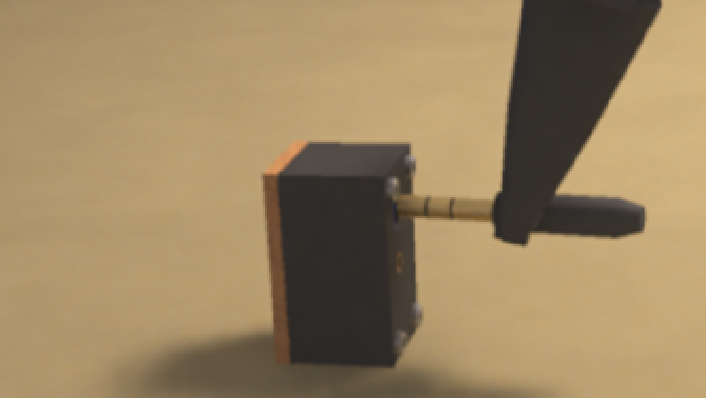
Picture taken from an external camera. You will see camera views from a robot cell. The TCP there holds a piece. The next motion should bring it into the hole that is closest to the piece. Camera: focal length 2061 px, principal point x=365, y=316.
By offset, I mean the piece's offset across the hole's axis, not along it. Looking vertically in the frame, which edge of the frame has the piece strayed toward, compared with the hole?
The top edge

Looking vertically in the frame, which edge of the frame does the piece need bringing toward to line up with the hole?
The bottom edge

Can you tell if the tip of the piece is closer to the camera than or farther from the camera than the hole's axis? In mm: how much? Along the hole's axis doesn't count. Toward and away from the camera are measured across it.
Can't tell exactly from this view: somewhere between 8.0 mm closer and 3.0 mm farther. A closer look or another angle would help.

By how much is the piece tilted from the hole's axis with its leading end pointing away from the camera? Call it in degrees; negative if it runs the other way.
8

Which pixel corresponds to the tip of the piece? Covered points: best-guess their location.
x=398, y=205

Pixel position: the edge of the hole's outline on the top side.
x=397, y=202

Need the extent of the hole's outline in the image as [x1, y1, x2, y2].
[394, 202, 399, 225]

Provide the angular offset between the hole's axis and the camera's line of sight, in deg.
77°

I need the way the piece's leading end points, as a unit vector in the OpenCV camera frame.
[-0.93, -0.07, 0.36]

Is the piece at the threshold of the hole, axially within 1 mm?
yes

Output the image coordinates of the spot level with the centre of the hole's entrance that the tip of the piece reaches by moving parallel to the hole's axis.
x=396, y=205

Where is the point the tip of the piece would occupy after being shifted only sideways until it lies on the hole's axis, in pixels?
x=398, y=213

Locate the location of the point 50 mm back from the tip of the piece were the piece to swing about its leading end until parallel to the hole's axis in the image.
x=572, y=209
